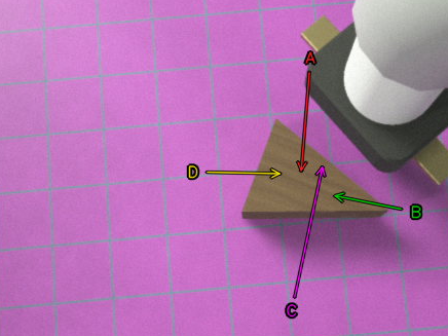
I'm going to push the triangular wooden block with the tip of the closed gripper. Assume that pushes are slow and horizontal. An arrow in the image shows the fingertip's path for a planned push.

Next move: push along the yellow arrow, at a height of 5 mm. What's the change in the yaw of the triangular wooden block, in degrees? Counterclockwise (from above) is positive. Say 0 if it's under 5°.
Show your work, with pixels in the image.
The push goes from [206, 172] to [279, 173].
In the image, it goes mostly right.
The center of mass is at [300, 184].
The push's line passes above the center of mass.
Pushing right, above the center of mass, turns it clockwise.
Answer: -10
